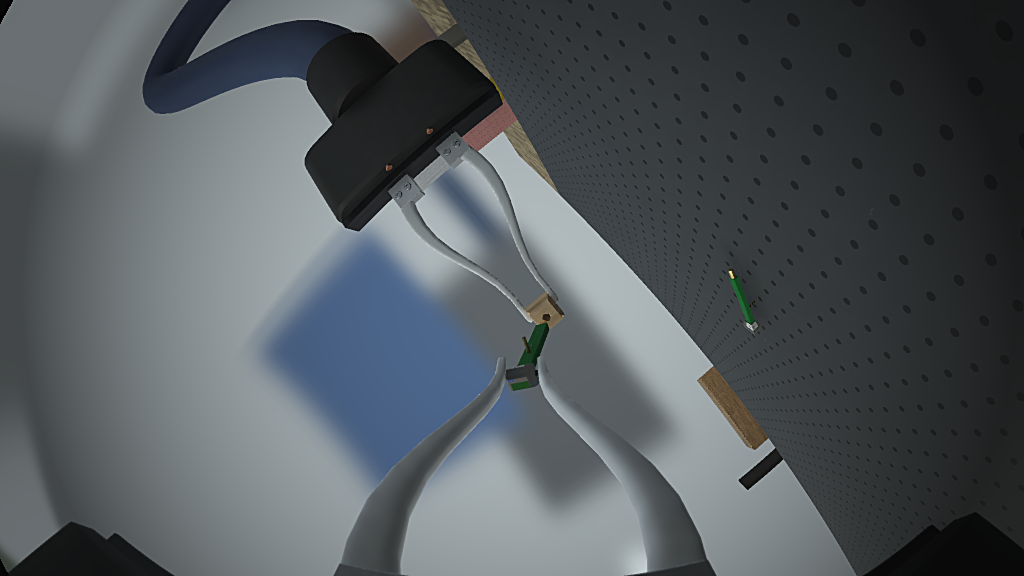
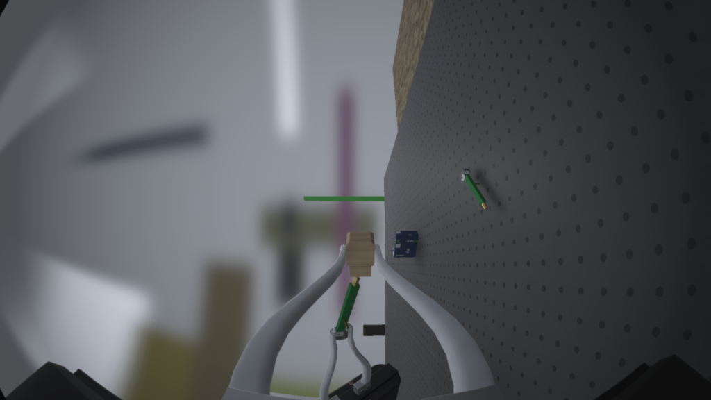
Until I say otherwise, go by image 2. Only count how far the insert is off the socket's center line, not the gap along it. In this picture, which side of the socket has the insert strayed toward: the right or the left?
It has strayed toward the left.
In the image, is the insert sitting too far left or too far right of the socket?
Left
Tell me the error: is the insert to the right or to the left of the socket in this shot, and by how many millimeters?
To the left, 2.2 millimeters
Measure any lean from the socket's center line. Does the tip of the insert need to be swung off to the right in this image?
No.
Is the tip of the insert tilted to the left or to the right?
The tip is tilted to the right.
